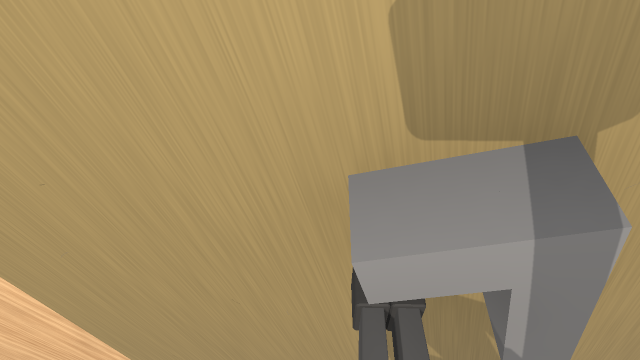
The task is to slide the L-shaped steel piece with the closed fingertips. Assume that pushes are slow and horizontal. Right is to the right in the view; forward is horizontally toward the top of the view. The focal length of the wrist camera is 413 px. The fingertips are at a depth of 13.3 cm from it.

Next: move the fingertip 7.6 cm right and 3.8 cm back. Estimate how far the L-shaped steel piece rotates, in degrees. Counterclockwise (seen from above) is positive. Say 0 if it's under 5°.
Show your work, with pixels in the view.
The push goes from [383, 273] to [567, 325].
In the view, it goes mostly right.
The center of mass is at [501, 257]. Projected to the push's height, it's at [498, 246].
The push's line passes below the center of mass.
Pushing right, below the center of mass, turns it counterclockwise.
Answer: 24

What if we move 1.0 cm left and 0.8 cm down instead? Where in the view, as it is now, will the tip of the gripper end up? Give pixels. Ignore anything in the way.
[350, 251]
